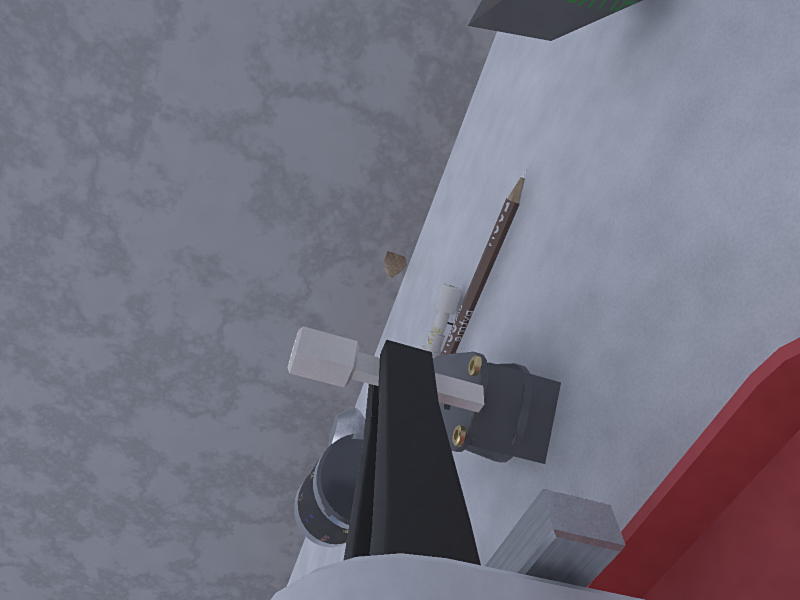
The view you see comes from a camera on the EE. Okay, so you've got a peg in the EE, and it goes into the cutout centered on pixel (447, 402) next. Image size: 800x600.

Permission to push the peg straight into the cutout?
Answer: Not yet. Twist the peg 53° counterclockwise, as seen from its tail end. Shift the peg 4 mm down in the image and 31 mm farther from the camera. Then push it straight in.
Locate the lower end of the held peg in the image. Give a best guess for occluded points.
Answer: (480, 399)
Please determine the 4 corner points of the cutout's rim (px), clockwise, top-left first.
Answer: (446, 396), (452, 396), (449, 410), (443, 408)
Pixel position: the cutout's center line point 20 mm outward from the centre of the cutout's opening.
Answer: (394, 388)
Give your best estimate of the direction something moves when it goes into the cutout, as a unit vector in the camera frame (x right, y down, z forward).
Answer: [0.94, 0.28, 0.18]
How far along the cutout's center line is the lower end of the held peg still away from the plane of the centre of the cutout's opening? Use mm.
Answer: 0 mm
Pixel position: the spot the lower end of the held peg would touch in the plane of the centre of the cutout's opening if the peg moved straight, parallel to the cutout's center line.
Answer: (481, 399)
